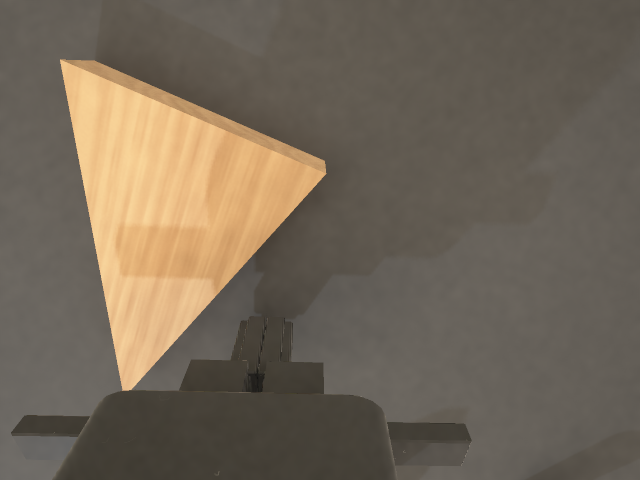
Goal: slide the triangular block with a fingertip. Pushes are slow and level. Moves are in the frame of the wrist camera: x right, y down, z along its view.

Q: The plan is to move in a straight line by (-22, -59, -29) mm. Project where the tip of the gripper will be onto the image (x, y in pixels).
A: (182, 164)

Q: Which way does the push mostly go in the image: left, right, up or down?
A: up

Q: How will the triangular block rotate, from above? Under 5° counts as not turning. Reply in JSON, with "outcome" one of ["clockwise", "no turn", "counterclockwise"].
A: {"outcome": "counterclockwise"}

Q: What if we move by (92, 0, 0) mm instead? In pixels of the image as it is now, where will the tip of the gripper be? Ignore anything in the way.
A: (501, 330)
